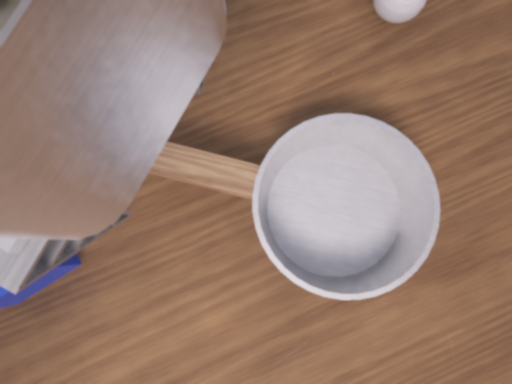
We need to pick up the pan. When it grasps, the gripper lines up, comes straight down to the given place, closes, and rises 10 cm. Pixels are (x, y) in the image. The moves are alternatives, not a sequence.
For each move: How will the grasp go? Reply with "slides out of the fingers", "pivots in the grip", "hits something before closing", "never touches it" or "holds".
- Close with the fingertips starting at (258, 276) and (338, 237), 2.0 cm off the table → pivots in the grip
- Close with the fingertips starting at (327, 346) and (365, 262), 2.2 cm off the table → pivots in the grip
